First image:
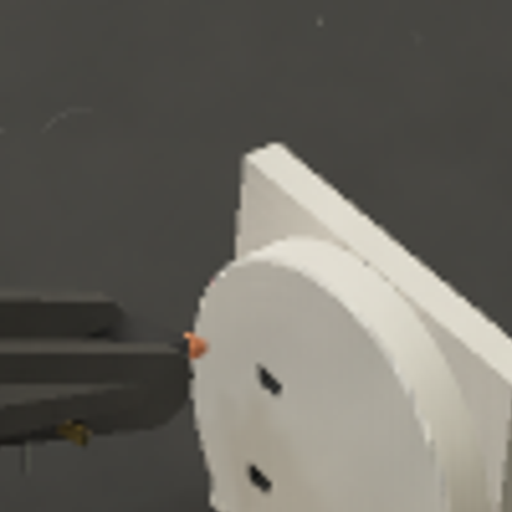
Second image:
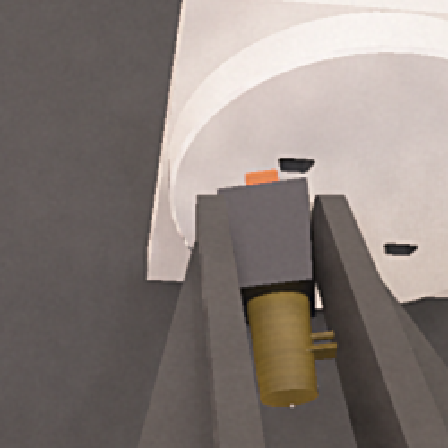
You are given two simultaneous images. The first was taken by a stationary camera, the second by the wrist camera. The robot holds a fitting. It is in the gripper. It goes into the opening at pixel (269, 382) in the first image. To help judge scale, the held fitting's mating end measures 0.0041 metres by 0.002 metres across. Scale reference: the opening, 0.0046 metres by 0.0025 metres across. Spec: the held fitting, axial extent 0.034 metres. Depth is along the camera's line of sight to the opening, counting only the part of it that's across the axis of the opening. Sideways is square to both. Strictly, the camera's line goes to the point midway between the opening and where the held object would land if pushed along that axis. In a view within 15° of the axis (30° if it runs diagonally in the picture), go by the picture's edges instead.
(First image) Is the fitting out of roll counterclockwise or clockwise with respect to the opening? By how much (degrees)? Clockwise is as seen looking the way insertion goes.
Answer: Counterclockwise, 15°
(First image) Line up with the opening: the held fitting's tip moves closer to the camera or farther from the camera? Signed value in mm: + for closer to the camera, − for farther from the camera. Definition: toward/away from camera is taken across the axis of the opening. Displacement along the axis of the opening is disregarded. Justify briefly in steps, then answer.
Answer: The first image: tip at (198, 344), opening at (269, 382)
The second image: tip at (261, 176), opening at (295, 165)
Let g be the gap along the axis, d the offset away from the first image's camera, and s the offset downward in the first image
s ≈ -7.9 mm
In the first image it looks 6.3 mm out along the axis: 0.85 g + 0.52 d = 6.3
In the second image it looks -4.3 mm across the axis (right is positive): -0.84 d + 0.54 s = -4.3
Solving: g = 7.4 mm, d = 0.0 mm
Final answer: 0.0
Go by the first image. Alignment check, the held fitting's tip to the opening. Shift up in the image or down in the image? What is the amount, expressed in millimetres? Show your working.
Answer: Tip at (198, 344), opening at (269, 382)
Gap along the axis ≈ 7.5 mm
Pushed straight in, it lands at (244, 323)
Its miss has a component of 63.5 px up in the image
Scale that way ≈ 8.05 px/mm
Offset = 63.5 / 8.05 = 7.9 mm
Final answer: Down, 7.9 mm
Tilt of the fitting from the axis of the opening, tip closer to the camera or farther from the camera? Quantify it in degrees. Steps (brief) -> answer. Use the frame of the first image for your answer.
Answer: If it were straight, the fitting would be seen about 59° from end-on
It's seen about 54° from end-on
Its back end leans 59 - 54 = 5° closer to the camera, so its tip points farther from the camera
Final answer: Farther, 5°
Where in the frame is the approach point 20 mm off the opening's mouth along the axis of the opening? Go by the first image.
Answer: (145, 440)
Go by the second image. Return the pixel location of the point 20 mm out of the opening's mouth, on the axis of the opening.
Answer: (309, 287)
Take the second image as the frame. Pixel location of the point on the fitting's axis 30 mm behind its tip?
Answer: (285, 363)
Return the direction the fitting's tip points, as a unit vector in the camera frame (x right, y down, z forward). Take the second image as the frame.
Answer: [0.00, -0.60, 0.80]
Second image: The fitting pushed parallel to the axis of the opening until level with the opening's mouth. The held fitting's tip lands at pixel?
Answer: (257, 134)
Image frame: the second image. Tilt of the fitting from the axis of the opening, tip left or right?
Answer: Left
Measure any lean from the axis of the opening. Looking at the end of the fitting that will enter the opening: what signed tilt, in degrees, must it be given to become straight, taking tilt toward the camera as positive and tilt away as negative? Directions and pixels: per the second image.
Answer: 7°
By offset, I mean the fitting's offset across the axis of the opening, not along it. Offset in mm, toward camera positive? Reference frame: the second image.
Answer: 6.5 mm
